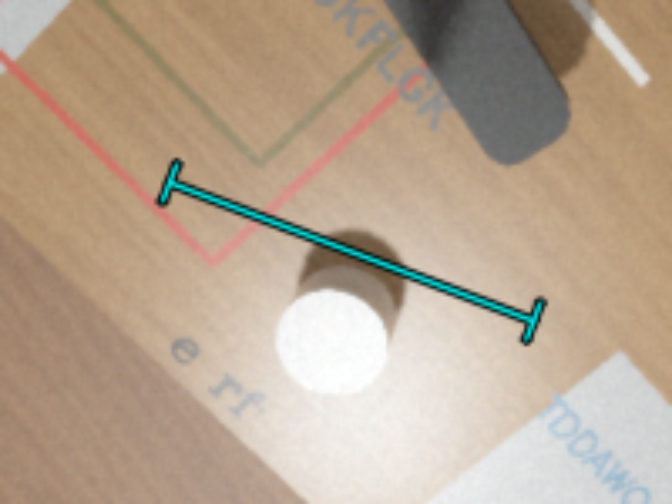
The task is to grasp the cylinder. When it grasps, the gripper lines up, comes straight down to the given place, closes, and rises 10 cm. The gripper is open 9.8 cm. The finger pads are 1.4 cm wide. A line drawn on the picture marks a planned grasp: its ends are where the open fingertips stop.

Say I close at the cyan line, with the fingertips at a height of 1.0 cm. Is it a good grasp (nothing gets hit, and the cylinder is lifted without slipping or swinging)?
No.
